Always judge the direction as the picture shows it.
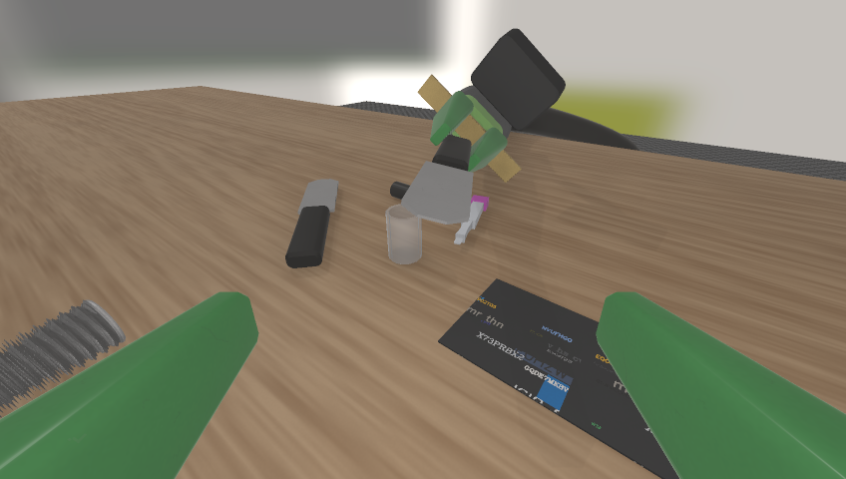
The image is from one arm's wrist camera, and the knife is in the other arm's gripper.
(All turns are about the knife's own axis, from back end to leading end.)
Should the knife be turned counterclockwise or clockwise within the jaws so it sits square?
clockwise
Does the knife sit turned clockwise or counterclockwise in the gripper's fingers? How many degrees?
30.3° counterclockwise
